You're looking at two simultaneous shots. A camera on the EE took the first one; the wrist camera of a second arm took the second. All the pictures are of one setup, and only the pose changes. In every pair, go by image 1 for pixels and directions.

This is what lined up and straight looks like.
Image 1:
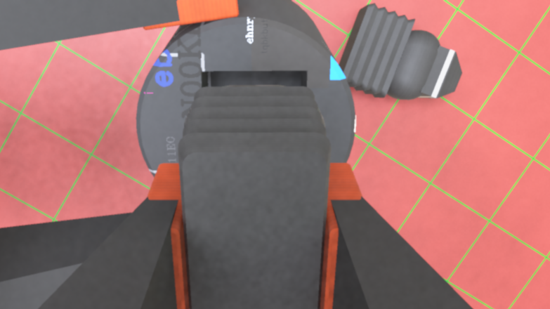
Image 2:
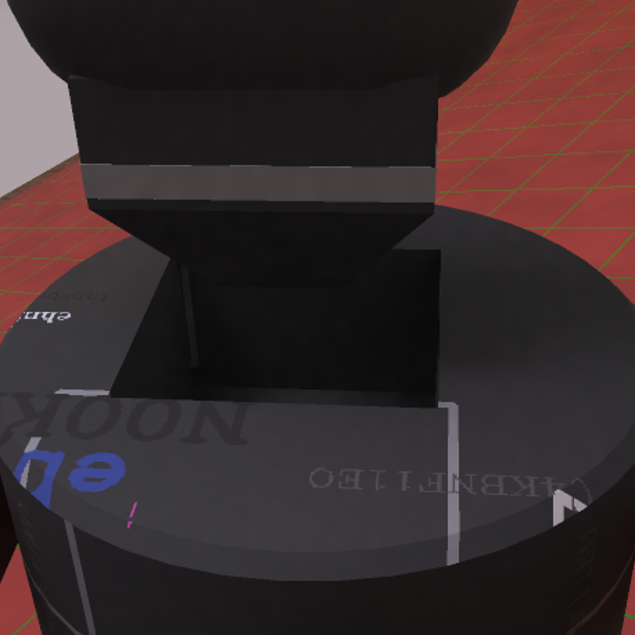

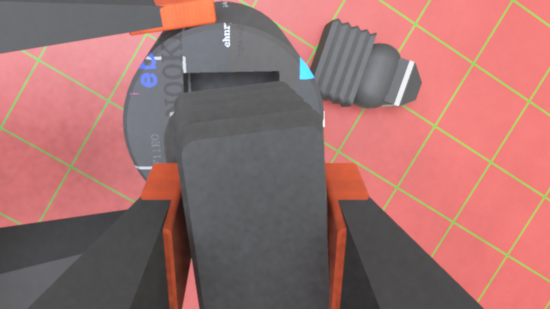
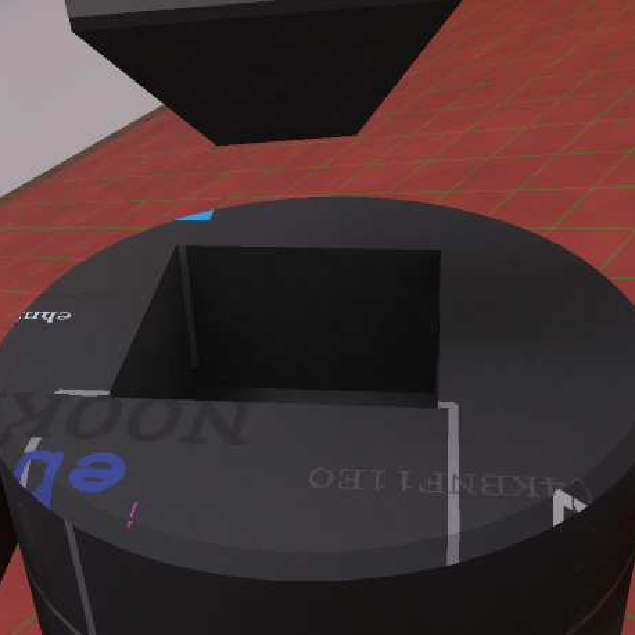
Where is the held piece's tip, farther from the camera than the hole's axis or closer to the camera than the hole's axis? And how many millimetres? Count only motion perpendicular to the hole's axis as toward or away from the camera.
farther, 1.1 mm

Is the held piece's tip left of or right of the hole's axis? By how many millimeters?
left, 2.0 mm

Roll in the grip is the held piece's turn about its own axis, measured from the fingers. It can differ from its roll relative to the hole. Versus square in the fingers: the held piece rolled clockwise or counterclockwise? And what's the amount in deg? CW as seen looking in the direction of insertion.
counterclockwise, 5°

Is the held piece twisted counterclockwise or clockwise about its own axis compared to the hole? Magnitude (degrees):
counterclockwise, 5°
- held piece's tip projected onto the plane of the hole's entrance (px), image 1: (226, 122)
